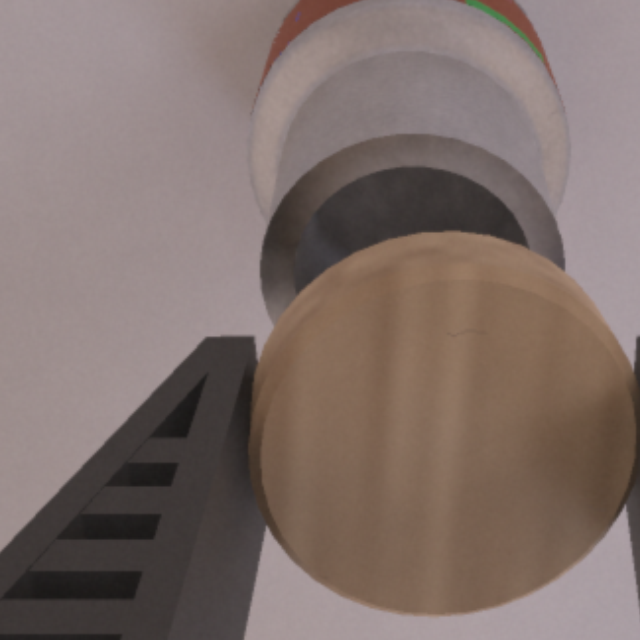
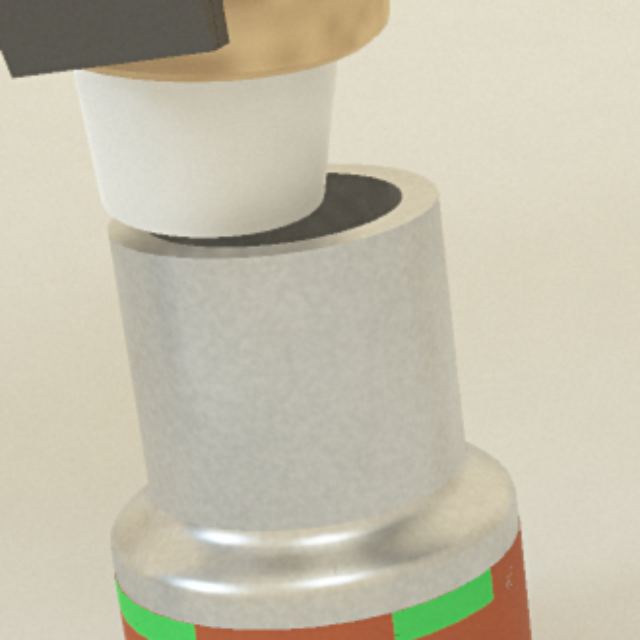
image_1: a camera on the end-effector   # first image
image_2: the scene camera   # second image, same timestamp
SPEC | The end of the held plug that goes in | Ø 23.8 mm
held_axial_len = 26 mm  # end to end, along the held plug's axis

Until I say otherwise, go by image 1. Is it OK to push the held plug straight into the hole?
Not yet. Tilt the held plug's rear end 5 deg left and 7 deg farther from the camera, pivoting on its leading end. Shift the held plug 5.5 mm closer to the camera. Then push it straight in.
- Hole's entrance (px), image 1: (413, 277)
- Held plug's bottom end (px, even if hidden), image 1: (420, 332)
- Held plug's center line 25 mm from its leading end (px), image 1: (450, 449)
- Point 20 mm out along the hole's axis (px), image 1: (417, 383)
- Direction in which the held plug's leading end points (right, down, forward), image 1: [-0.15, -0.37, 0.92]
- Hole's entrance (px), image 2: (274, 208)
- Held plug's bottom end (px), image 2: (213, 195)
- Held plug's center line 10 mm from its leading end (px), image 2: (208, 92)
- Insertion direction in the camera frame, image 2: [0.07, 0.92, 0.38]
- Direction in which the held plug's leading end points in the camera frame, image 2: [-0.03, 0.88, 0.47]
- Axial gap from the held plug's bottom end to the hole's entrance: 1.6 mm
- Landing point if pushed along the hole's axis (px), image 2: (216, 211)
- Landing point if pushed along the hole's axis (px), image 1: (420, 324)
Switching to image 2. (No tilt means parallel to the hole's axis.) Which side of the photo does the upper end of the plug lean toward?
The right.
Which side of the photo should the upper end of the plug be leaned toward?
The left.
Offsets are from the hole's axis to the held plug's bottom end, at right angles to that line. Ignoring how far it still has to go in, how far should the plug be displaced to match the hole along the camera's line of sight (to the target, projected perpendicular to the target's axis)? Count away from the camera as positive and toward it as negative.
-1.2 mm
